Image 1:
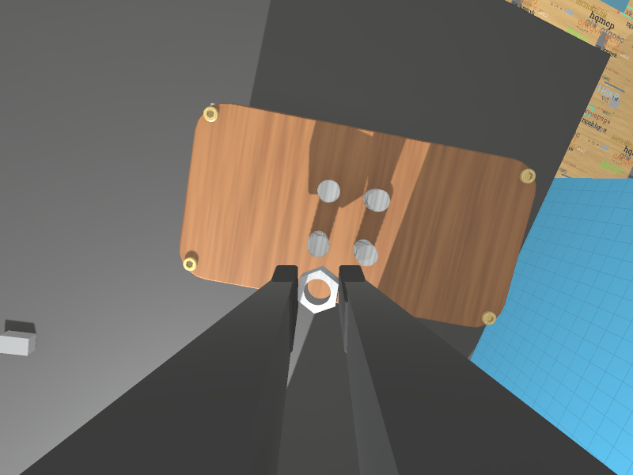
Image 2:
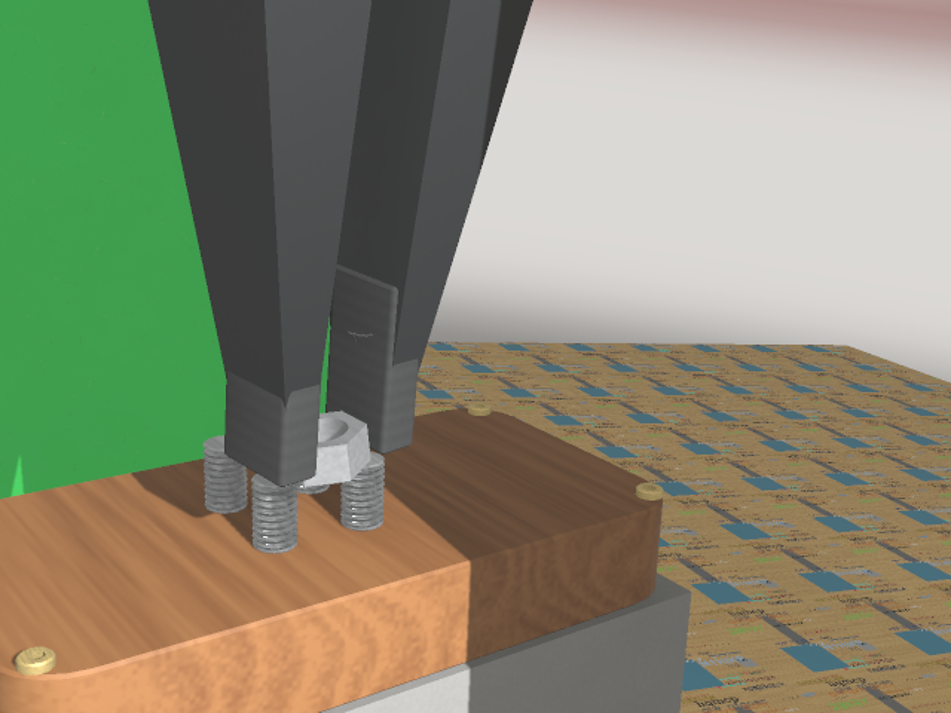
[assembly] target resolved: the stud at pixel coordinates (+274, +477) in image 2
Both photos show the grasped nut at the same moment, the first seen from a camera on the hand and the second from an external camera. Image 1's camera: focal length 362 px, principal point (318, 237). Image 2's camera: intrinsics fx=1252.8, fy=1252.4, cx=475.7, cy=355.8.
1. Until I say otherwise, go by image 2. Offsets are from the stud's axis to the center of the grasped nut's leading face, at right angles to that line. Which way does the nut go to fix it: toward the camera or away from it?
Away from the camera, 9 mm.

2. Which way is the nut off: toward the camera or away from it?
Toward the camera, 9 mm.

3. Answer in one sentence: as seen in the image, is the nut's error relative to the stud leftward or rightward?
Its error is rightward.

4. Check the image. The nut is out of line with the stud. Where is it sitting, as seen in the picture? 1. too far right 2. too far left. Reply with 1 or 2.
1

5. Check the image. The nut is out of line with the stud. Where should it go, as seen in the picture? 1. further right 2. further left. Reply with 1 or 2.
2

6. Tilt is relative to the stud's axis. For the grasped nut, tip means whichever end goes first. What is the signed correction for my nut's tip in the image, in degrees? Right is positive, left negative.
-7°

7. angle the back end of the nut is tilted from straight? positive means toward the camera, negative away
+5°
